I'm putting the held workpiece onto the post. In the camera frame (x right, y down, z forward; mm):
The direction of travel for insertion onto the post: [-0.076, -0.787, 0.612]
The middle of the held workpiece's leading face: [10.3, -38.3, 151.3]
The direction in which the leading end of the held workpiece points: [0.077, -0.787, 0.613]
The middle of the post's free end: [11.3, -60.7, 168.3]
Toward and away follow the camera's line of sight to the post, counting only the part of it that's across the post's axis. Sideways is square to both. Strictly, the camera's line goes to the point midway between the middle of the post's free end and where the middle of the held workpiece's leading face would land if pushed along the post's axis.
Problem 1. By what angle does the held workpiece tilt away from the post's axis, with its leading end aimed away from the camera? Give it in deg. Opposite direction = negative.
2
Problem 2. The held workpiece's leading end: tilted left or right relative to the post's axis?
Right
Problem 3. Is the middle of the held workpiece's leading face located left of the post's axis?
Yes
